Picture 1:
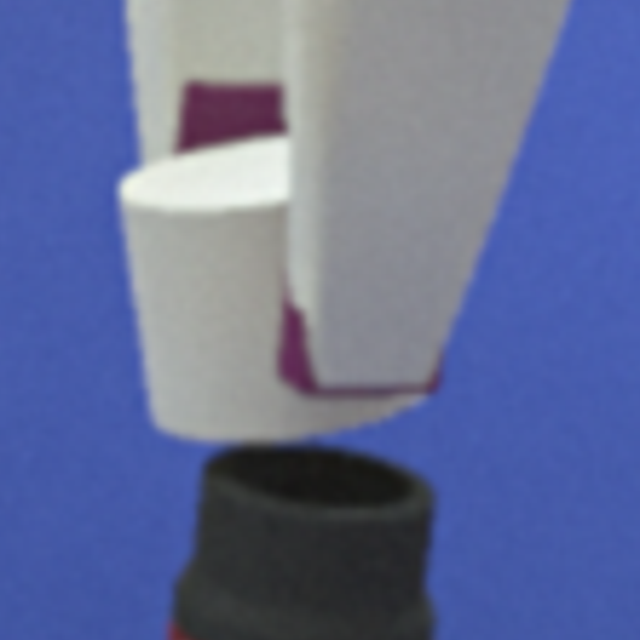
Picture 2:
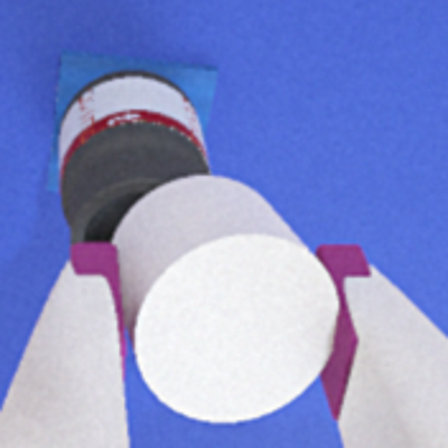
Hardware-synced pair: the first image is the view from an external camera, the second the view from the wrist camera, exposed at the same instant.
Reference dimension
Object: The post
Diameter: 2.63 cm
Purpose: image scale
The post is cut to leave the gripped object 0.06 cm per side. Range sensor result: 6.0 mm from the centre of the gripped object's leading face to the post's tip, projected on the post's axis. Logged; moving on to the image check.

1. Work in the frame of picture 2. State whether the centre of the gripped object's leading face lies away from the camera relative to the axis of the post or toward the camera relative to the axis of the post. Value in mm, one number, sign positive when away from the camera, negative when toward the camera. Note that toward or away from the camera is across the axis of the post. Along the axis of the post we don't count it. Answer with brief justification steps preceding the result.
Picture 2: leading end at (196, 261), post at (142, 242)
Picture 1: leading end at (292, 400), post at (319, 477)
Let g be the gap along the axis, d the offset away from picture 2's camera, and s the offset to the right in picture 2
s ≈ 9.0 mm
In picture 2 it looks 4.5 mm out along the axis: 0.58 g + 0.81 d - 0.04 s = 4.5
In picture 1 it looks 8.2 mm out along the axis: 0.95 g + 0.18 d + 0.24 s = 8.2
Solving: g = 6.0 mm, d = 1.7 mm
Final answer: 1.7
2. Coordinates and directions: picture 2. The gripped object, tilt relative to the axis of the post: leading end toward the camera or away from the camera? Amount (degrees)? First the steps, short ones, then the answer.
Leading end at (196, 261)
20 mm back along its center line: (226, 311)
If it were straight, that would be at (211, 335)
The difference has a component of 18.4 px toward the camera
At about 4.77 px/mm, that's 18.4 / 4.77 = 3.9 mm
Its rear end leans asin(3.9 / 20) = 11° that way, so its leading end points away from the camera
Final answer: away, 11 degrees
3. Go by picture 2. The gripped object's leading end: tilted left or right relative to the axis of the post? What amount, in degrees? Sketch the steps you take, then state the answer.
Leading end at (196, 261)
20 mm back along its center line: (226, 311)
If it were straight, that would be at (211, 335)
The difference has a component of 18.6 px right
At about 6.32 px/mm, that's 18.6 / 6.32 = 2.9 mm
Its rear end leans asin(2.9 / 20) = 8° that way, so its leading end points left
Final answer: left, 8 degrees
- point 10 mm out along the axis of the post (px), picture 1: (329, 391)
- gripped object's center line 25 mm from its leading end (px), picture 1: (262, 188)
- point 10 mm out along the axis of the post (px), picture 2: (146, 275)
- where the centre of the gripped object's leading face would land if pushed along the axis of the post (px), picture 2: (193, 241)
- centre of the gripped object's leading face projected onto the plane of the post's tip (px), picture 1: (286, 451)
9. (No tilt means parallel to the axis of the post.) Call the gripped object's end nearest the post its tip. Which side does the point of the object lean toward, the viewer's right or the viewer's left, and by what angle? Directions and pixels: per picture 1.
The viewer's right, 14°
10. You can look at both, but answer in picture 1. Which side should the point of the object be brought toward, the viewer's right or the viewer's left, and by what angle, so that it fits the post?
The viewer's left, 14°
